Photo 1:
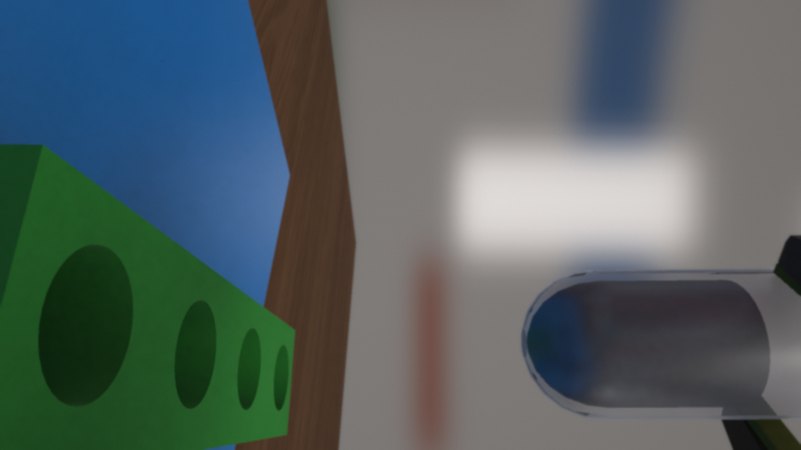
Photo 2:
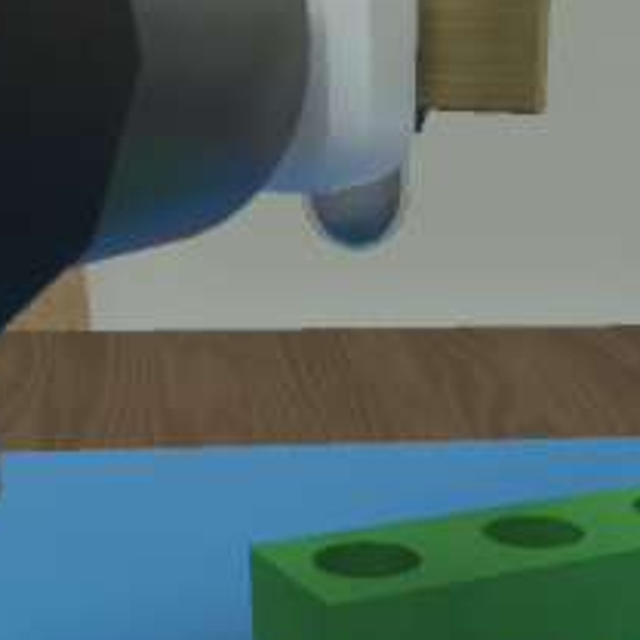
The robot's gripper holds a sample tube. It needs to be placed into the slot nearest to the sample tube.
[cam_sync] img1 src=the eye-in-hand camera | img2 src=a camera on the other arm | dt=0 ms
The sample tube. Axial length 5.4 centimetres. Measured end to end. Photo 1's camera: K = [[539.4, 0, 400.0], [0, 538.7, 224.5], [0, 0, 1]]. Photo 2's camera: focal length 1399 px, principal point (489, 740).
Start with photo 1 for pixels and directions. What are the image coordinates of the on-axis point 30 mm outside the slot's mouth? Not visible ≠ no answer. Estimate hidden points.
(282, 325)
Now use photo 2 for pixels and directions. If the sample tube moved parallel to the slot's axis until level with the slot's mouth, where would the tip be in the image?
(361, 564)
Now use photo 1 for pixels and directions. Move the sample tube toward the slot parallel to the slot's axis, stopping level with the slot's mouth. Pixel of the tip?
(79, 338)
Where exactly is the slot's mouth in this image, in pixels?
(92, 323)
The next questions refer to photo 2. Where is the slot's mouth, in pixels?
(366, 559)
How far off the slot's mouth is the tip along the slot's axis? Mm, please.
67 mm
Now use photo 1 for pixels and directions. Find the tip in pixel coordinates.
(524, 343)
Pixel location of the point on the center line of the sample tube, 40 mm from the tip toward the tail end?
(796, 341)
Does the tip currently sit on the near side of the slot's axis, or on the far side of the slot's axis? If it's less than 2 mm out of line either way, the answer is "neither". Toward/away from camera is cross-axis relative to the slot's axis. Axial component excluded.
near side
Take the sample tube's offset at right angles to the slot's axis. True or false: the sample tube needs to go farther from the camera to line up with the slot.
True
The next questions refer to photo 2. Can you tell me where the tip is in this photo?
(357, 248)
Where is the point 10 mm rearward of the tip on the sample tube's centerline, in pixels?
(355, 195)
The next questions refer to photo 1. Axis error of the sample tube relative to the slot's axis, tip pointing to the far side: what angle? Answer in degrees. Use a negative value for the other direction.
+1
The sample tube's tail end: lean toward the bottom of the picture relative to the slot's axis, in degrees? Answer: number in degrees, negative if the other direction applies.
-1
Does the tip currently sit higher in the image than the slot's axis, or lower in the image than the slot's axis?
lower
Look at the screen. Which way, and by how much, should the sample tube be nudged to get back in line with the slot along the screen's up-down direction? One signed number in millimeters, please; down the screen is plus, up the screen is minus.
-2 mm
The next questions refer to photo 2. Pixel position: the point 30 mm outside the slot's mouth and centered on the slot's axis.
(365, 427)
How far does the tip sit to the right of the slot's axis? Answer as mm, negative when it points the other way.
-1
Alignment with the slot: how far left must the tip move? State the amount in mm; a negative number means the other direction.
-1
